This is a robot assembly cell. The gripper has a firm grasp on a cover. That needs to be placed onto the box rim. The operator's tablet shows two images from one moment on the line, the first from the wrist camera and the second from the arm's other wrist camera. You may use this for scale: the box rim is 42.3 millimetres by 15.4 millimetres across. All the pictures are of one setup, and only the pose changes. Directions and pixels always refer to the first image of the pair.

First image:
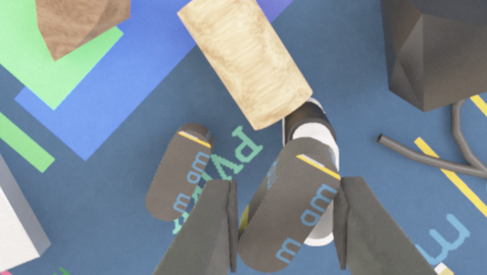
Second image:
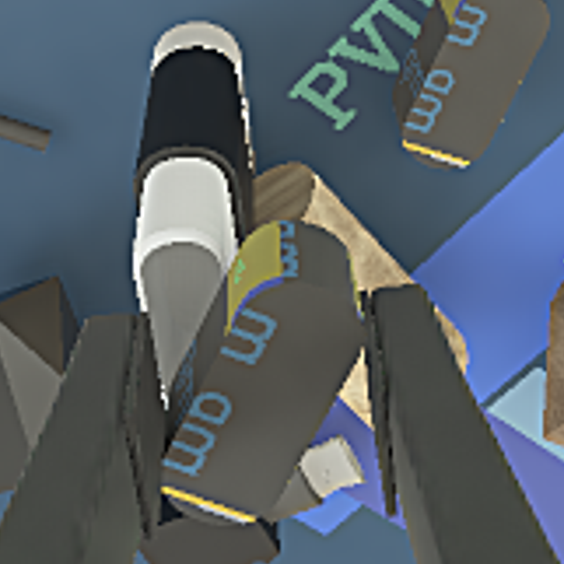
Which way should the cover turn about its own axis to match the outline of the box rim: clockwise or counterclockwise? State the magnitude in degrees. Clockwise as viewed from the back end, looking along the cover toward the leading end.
30.8° counterclockwise

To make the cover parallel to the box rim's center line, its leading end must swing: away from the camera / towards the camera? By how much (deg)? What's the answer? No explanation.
5.1° away

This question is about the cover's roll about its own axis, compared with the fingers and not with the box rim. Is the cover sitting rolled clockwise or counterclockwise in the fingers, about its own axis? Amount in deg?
30.8° clockwise

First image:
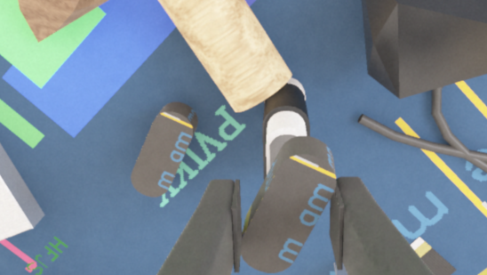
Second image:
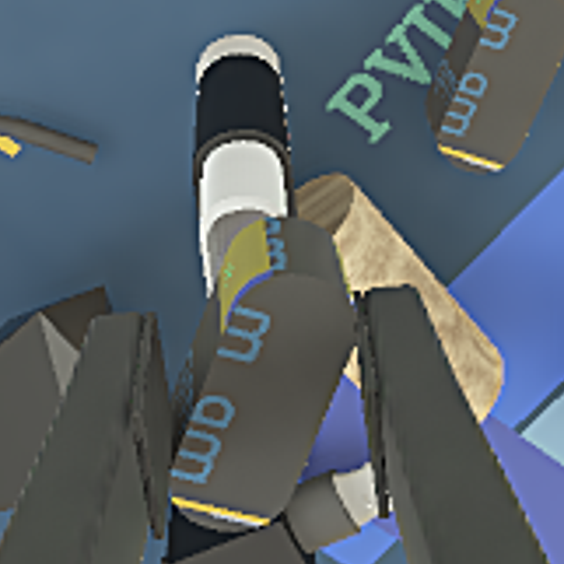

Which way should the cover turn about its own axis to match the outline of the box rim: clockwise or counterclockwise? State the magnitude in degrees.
26.1° counterclockwise

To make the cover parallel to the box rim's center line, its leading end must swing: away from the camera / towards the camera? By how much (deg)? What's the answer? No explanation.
1.0° away

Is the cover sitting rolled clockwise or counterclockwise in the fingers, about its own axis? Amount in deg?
26.0° clockwise

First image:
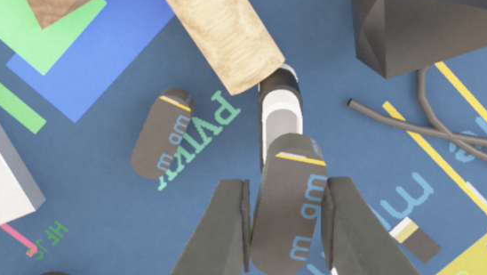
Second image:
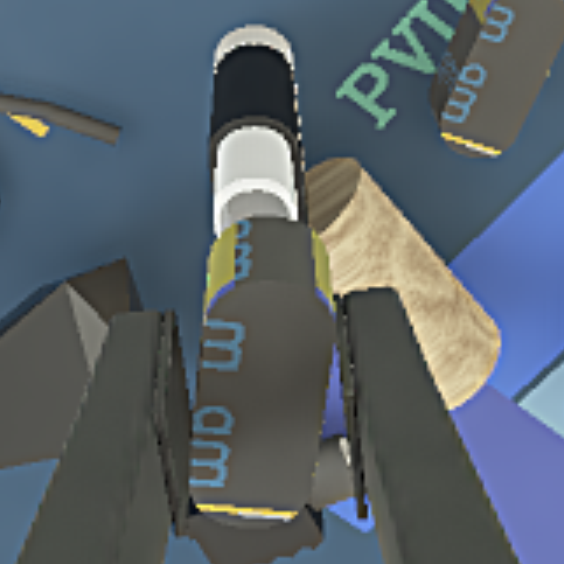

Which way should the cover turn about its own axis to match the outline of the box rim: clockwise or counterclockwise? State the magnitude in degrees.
12.8° counterclockwise

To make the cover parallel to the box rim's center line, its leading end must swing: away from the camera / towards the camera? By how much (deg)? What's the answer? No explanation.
0.8° towards

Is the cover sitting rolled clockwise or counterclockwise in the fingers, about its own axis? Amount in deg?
12.8° clockwise

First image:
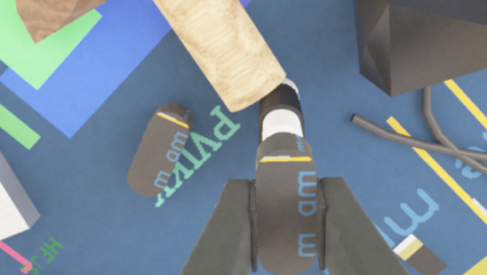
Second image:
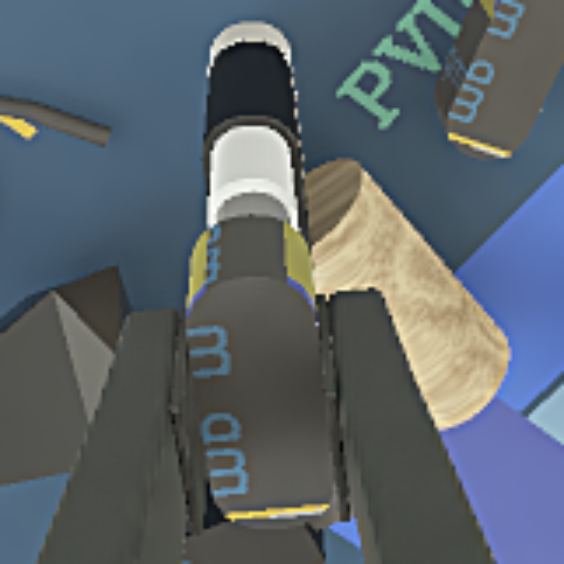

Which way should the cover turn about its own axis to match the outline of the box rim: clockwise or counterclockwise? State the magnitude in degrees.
0.0°

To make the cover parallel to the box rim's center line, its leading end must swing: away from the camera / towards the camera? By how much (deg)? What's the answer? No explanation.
0.0°

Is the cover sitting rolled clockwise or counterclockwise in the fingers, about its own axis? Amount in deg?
0.0°

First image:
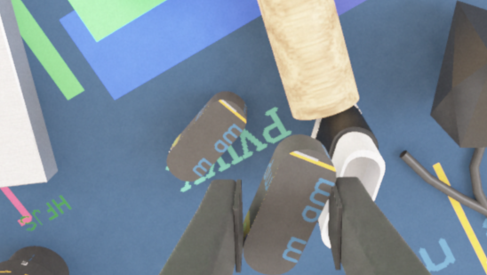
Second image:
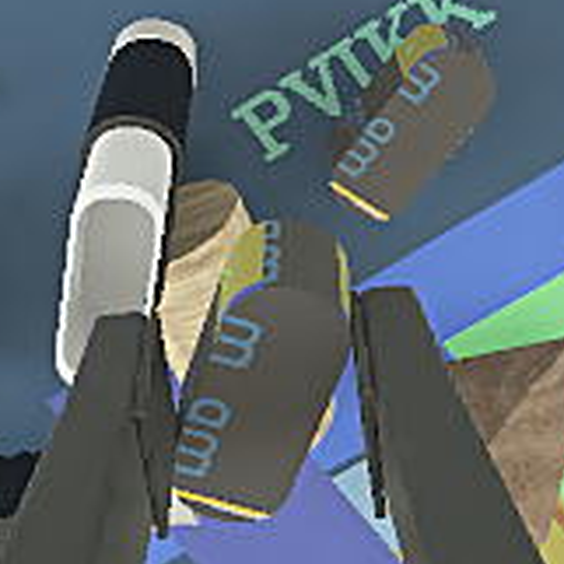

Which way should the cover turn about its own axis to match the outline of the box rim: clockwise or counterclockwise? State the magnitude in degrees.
8.5° counterclockwise

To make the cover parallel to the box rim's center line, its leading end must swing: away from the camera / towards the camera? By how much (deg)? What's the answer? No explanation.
1.7° towards

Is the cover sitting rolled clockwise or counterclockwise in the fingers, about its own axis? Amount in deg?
24.0° clockwise

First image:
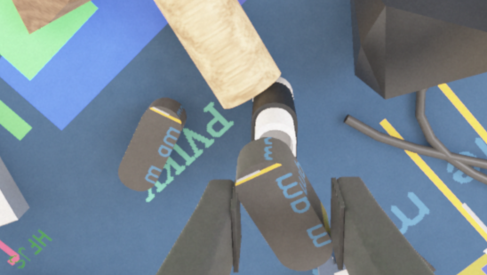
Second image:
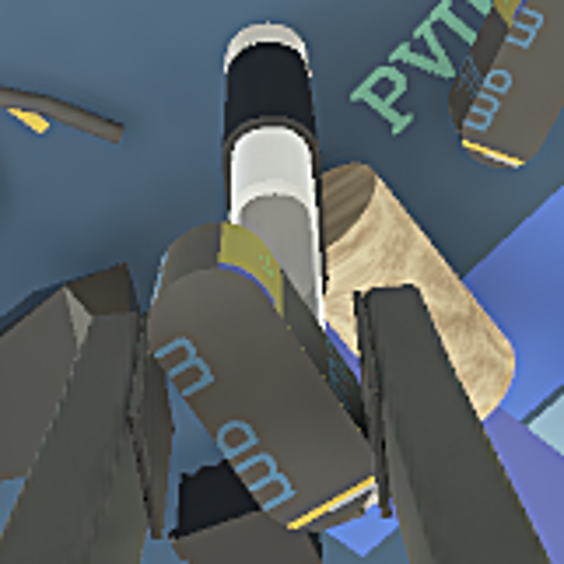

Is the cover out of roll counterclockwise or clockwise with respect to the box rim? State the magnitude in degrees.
28.4° counterclockwise

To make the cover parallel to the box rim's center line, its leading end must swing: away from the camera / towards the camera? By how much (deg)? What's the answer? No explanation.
8.6° away

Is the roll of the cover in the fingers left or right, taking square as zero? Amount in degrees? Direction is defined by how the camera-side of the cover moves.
26.4° left
